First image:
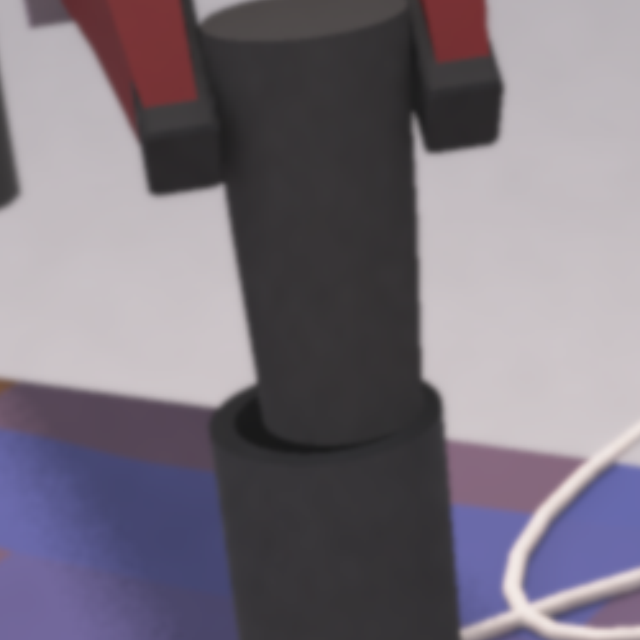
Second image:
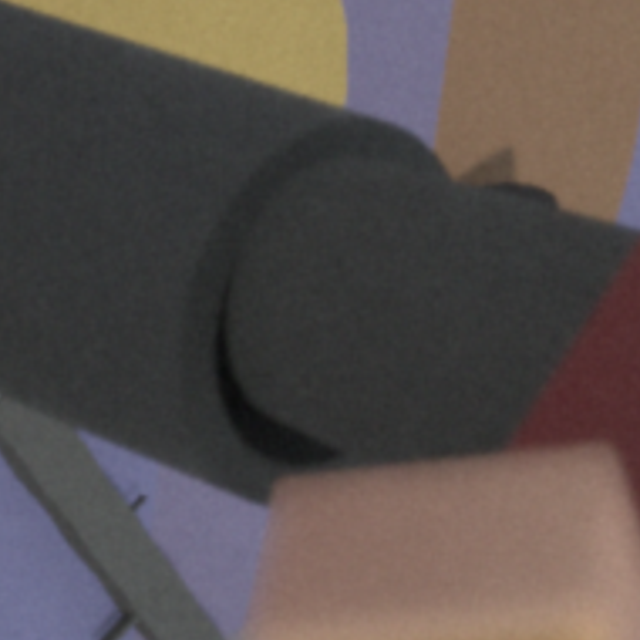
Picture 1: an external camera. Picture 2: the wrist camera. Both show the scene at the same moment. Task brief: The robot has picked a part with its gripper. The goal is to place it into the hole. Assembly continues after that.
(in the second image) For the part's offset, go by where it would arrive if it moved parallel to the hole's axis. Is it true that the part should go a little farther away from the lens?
Yes
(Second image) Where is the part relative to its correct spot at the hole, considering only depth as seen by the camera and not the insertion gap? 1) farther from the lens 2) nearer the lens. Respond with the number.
2
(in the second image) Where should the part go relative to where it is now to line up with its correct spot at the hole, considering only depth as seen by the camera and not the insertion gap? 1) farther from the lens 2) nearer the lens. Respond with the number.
1
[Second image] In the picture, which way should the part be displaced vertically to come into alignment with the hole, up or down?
Down
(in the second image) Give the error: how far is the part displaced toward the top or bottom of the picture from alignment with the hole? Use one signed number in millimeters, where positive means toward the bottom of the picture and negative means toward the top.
-1.6 mm
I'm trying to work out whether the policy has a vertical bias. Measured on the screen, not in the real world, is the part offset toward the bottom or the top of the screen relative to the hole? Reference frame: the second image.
Top
